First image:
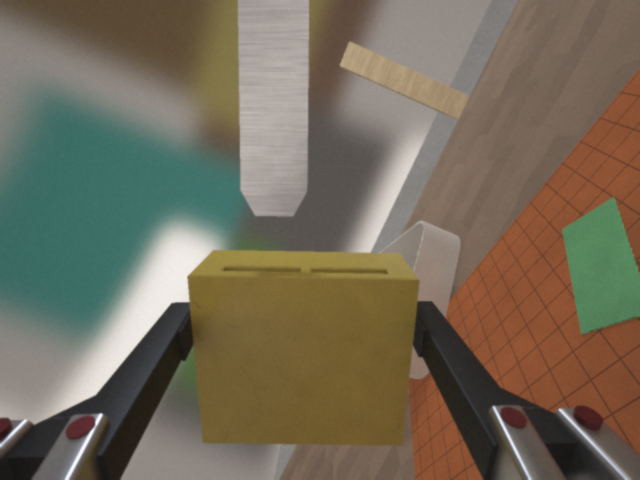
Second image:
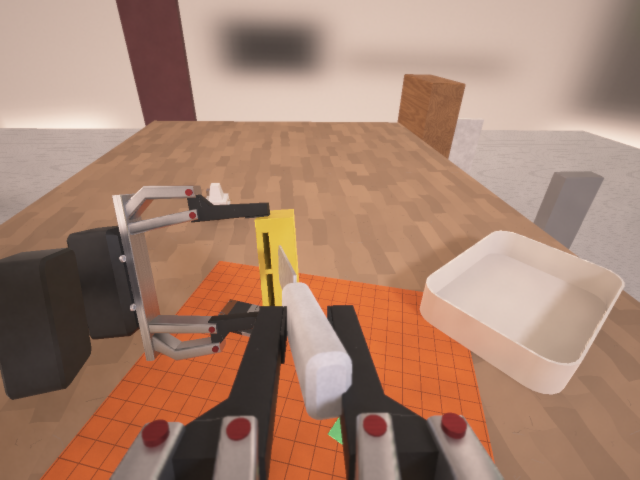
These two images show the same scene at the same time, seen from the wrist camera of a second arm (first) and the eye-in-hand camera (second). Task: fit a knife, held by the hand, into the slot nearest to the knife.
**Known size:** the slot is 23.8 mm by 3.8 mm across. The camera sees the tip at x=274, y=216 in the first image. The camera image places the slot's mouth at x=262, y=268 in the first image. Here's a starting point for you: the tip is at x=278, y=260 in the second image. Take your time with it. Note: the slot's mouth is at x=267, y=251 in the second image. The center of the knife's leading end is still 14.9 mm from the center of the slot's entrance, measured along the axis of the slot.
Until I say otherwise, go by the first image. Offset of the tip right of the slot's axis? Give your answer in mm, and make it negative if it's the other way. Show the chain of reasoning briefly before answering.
Tip at x=274, y=216, slot at x=262, y=268
Gap along the axis ≈ 14.9 mm
Pushed straight in, it lands at x=274, y=260
Its miss has a component of 13.1 px right
Scale that way ≈ 3.16 px/mm
Offset = 13.1 / 3.16 = 4.1 mm
Final answer: +4.1
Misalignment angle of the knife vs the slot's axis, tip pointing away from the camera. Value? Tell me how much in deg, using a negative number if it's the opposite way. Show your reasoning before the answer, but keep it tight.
If it were straight, the knife would be seen about 78° from end-on
It's seen about 86° from end-on
Its back end leans 86 - 78 = 8° farther from the camera, so its tip points closer to the camera
Final answer: -8
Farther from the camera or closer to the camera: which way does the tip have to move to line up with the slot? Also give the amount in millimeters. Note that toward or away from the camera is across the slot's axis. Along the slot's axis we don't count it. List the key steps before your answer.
The first image: tip at x=274, y=216, slot at x=262, y=268
The second image: tip at x=278, y=260, slot at x=267, y=251
Let g be the gap along the axis, d the offset away from the first image's camera, and s the offset to the right in the first image
s ≈ 4.1 mm
In the first image it looks 16.6 mm out along the axis: 0.93 g + 0.36 d - 0.01 s = 16.6
In the second image it looks 8.5 mm across the axis (right is positive): 0.81 d + 0.58 s = 8.5
Solving: g = 15.0 mm, d = 7.6 mm
Final answer: Closer, 7.6 mm
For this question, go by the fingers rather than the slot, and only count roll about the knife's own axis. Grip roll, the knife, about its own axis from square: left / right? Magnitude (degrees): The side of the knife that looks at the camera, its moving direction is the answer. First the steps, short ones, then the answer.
Across its tip, its midline runs from x=255, y=215 to x=293, y=216
Square in the fingers, that would run from x=255, y=215 to x=293, y=216
So it's rolled about 0°
Final answer: 0 deg
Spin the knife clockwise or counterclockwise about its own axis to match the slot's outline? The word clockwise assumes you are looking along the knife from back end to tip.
Counterclockwise
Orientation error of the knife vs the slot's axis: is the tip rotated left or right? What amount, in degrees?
Left, 1 deg
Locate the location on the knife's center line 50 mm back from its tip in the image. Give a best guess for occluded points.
x=273, y=50
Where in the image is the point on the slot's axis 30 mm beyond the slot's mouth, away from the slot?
x=259, y=170
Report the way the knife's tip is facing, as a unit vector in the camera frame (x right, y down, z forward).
[-0.02, 0.99, 0.13]
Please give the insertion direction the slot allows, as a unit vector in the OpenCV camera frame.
[-0.02, 0.96, 0.27]
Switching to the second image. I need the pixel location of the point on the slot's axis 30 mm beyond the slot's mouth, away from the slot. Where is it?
x=262, y=262
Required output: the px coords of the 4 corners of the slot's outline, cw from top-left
x=262, y=233, x=268, y=232, x=271, y=269, x=265, y=269
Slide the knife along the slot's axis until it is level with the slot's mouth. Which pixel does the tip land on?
x=280, y=254
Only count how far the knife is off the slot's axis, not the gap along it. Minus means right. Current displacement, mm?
-8.2 mm
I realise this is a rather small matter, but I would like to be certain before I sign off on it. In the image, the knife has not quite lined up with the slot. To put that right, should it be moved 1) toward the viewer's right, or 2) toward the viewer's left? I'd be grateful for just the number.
2
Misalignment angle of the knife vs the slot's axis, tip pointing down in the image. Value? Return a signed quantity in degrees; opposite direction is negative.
+1
